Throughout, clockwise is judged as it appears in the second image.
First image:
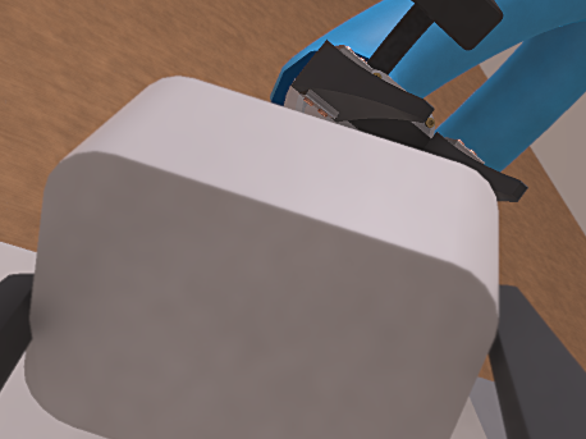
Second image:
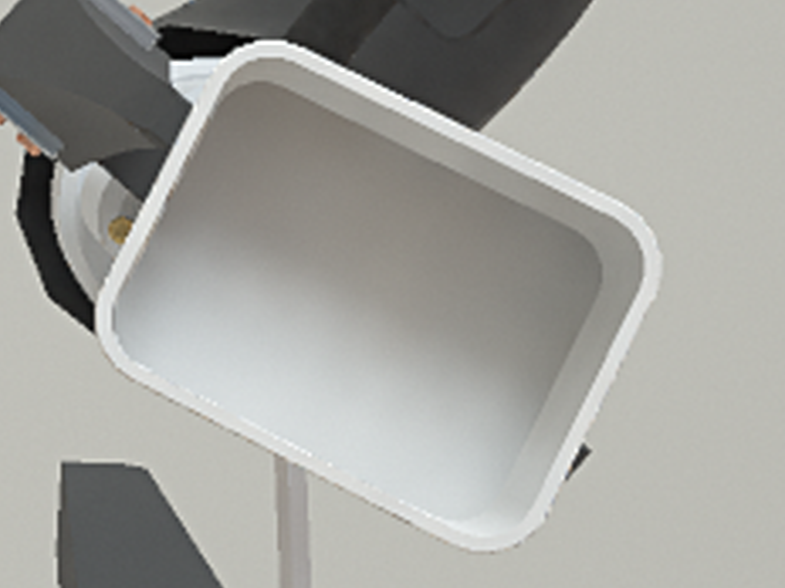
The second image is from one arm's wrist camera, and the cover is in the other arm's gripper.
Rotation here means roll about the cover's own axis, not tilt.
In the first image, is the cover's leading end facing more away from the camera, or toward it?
Away

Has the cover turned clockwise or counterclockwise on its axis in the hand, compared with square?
Counterclockwise

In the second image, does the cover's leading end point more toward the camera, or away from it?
Toward

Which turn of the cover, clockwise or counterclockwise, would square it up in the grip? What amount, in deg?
14° clockwise
